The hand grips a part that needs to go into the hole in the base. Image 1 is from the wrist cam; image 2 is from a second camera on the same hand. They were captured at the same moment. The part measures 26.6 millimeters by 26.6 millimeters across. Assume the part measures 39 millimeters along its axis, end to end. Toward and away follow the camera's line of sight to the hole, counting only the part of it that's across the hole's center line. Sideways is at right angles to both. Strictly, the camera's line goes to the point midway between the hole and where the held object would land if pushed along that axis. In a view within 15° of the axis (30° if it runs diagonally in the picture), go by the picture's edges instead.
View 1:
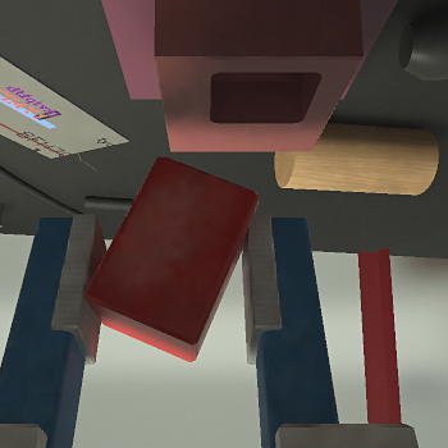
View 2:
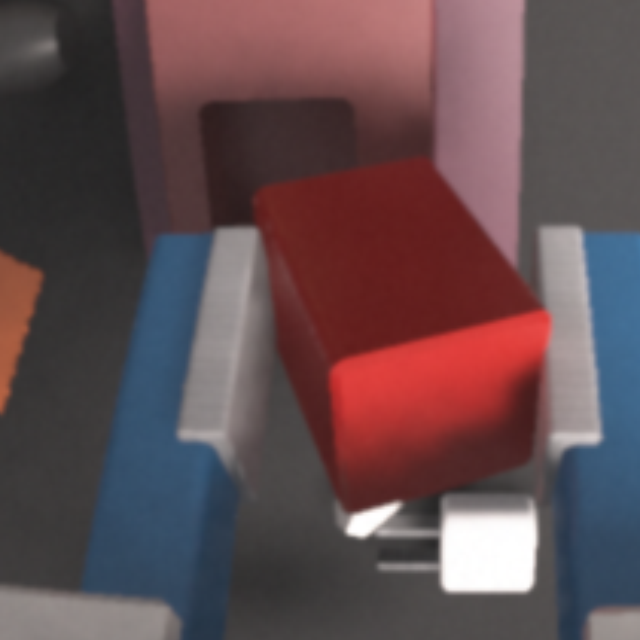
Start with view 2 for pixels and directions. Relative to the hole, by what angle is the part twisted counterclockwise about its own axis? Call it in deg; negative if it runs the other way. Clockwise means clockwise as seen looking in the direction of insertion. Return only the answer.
0
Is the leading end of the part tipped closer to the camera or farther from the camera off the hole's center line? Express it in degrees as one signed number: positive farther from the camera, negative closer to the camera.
-1
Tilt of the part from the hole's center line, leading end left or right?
left
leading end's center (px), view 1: (206, 197)
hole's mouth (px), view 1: (261, 100)
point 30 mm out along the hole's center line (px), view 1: (263, 206)
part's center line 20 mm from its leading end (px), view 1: (175, 264)
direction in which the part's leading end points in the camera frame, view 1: [0.39, -0.86, 0.34]
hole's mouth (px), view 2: (280, 174)
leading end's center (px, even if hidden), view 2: (346, 245)
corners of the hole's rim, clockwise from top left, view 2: (197, 101), (354, 97), (361, 244), (213, 245)
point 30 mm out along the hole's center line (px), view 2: (245, 246)
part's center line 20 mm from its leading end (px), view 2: (391, 327)
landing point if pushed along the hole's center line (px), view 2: (363, 177)
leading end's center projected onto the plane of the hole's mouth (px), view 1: (206, 98)
